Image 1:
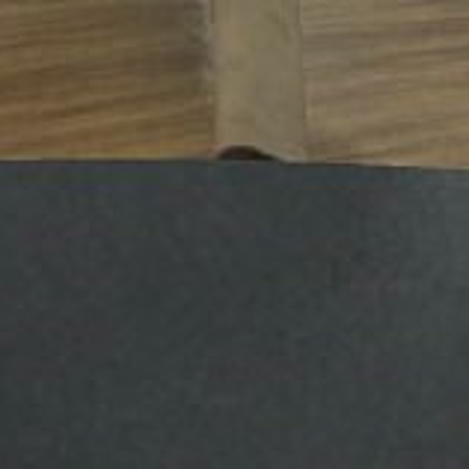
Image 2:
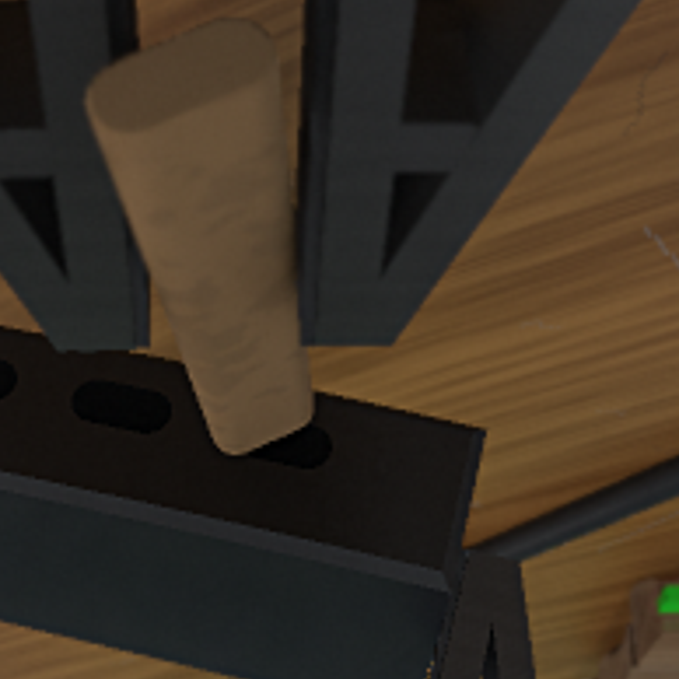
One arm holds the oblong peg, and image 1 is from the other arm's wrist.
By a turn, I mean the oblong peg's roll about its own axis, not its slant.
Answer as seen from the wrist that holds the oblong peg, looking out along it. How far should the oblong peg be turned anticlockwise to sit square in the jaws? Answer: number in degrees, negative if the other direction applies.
-23

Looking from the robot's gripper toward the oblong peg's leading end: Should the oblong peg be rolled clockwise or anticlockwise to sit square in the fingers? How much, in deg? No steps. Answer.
23 degrees clockwise

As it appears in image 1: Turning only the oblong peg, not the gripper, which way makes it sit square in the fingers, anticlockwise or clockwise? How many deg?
23 degrees anticlockwise
